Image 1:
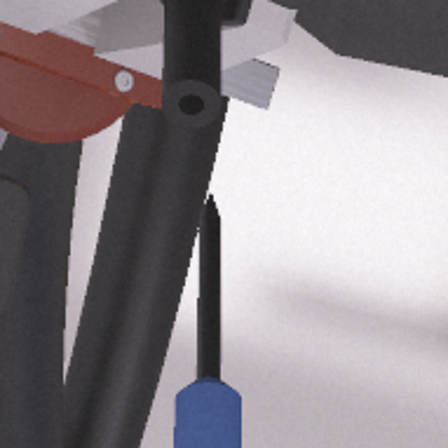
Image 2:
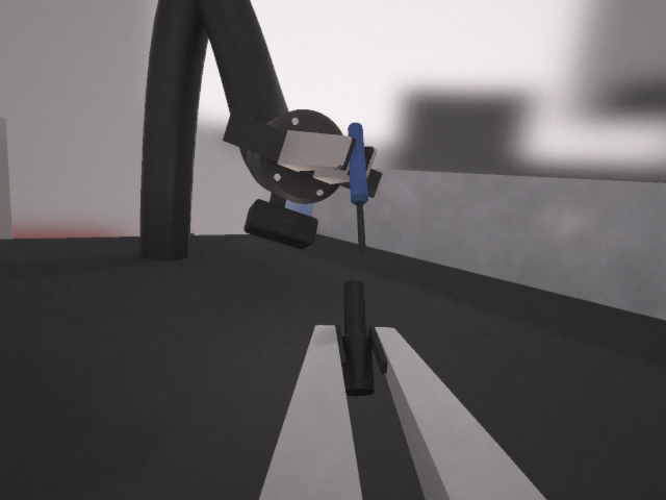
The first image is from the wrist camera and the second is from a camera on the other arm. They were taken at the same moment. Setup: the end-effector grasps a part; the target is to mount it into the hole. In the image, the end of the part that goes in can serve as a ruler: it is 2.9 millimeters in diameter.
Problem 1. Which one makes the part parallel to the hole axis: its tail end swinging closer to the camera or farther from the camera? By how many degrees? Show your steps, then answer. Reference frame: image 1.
If it were straight, the part would be seen about 49° from end-on
It's seen about 49° from end-on
Its tail end leans 49 - 49 = 0°
So: 0 deg
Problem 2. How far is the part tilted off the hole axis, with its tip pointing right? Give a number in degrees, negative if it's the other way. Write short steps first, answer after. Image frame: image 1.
Tip at (210, 193)
30 mm back along its center line: (208, 399)
If it were straight, that would be at (208, 400)
The difference has a component of 0.3 px left
At about 8.49 px/mm, that's 0.3 / 8.49 = 0.0 mm
Its tail end leans asin(0.0 / 30) = 0° that way
So: 0
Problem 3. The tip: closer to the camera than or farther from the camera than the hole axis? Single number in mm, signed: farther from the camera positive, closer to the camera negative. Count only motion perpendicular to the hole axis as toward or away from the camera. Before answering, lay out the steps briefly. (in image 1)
Image 1: tip at (210, 193), hole at (191, 104)
Image 2: tip at (362, 257), hole at (353, 284)
Let g be the gap along the axis, d the offset away from image 1's camera, and s the offset to the right in image 1
s ≈ 2.7 mm
In image 1 it looks 10.2 mm out along the axis: 0.7 g + 0.72 d - 0.01 s = 10.2
In image 2 it looks 10.8 mm out along the axis: 0.89 g + 0.39 d - 0.24 s = 10.8
Solving: g = 11.6 mm, d = 3.0 mm
So: 3.0
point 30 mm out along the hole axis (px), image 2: (351, 222)
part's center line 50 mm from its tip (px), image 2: (357, 168)
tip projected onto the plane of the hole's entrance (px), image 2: (364, 283)
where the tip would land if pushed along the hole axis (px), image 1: (211, 123)
